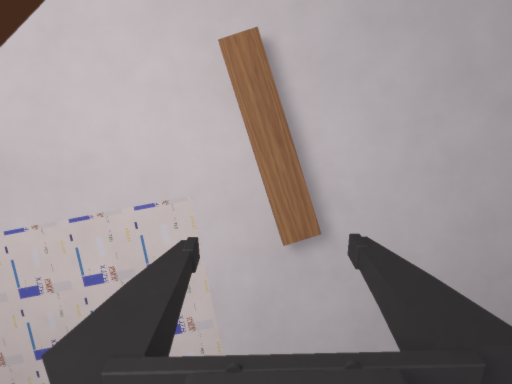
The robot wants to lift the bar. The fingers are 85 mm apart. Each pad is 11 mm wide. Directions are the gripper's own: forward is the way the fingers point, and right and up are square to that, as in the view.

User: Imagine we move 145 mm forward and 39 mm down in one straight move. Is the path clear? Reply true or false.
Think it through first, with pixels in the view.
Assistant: Path of the gripper's tip: [273, 246] to [265, 210]
Height above the table: 160 mm to 10 mm
After 133 mm, a finger hits the bar at [313, 218].
Answer: false

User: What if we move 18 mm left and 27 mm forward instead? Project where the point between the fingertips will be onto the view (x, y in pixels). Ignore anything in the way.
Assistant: [243, 225]

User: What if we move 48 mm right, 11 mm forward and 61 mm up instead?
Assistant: [360, 133]
